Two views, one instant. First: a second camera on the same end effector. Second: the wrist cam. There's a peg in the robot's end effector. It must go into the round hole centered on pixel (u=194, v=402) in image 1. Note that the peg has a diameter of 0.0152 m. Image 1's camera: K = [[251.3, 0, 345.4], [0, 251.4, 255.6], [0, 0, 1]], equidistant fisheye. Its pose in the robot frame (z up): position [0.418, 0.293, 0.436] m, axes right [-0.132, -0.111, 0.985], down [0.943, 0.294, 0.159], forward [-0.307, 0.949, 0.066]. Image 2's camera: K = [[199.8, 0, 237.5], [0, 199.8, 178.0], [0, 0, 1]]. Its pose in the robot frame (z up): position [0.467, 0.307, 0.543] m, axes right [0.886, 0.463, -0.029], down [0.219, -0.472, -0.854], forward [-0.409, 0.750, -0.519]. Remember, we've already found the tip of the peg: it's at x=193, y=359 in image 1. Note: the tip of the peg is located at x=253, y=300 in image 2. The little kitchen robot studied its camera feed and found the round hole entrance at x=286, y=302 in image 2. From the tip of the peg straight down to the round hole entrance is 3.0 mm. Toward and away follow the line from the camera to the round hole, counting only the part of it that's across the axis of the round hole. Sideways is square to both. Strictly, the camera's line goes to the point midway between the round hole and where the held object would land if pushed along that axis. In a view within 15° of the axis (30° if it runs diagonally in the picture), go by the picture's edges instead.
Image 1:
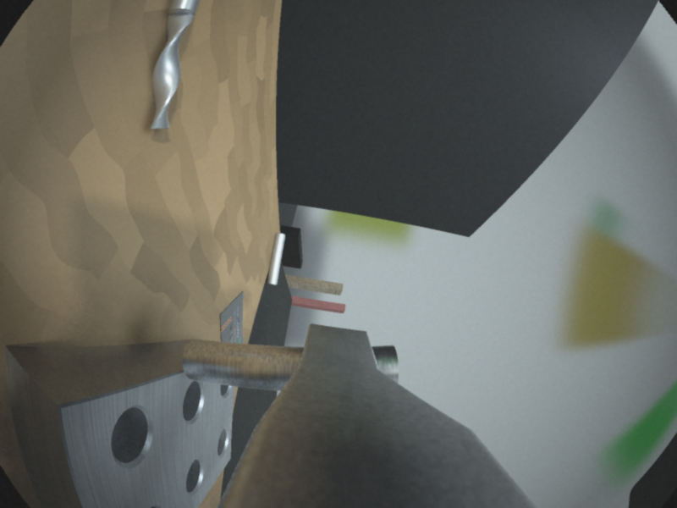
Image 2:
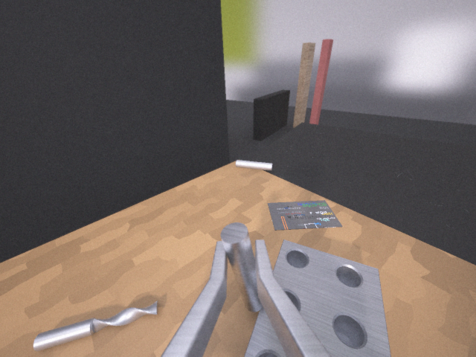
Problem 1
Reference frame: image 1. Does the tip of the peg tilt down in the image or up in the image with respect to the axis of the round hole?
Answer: down
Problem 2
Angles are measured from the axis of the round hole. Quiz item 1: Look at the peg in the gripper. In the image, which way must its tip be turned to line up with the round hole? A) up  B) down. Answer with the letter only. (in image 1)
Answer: A
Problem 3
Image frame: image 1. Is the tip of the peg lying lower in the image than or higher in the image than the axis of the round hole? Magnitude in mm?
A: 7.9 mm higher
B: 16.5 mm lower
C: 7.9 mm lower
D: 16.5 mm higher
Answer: D
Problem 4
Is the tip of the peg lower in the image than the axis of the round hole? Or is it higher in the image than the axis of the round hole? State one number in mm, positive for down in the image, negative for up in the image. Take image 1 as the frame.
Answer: -16.5
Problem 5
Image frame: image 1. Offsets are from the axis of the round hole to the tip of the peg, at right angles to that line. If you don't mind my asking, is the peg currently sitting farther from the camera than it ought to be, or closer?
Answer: closer
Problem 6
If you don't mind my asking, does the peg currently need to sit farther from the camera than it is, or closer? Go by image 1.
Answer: farther
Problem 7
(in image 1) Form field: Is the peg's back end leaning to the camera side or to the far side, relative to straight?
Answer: The back end leans 7° to the camera side.
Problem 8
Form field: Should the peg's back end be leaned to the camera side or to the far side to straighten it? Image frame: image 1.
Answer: The back end should be leaned 7° to the far side.
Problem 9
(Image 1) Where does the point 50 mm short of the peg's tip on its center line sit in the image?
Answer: x=331, y=369
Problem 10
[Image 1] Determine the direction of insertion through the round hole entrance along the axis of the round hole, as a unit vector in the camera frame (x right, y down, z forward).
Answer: [-0.99, -0.16, -0.07]
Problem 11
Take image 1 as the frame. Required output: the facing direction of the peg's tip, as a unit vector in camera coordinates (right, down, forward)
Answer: [-1.00, 0.00, -0.04]
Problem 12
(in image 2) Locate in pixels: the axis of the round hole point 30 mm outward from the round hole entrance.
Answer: x=290, y=277
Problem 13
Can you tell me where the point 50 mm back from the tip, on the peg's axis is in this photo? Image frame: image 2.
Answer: x=241, y=256
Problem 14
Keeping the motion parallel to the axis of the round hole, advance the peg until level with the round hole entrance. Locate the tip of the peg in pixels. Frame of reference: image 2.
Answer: x=253, y=302
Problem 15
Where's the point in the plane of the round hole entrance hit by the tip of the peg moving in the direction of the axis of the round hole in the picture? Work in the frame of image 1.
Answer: x=186, y=356
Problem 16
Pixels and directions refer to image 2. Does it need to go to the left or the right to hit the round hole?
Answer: right
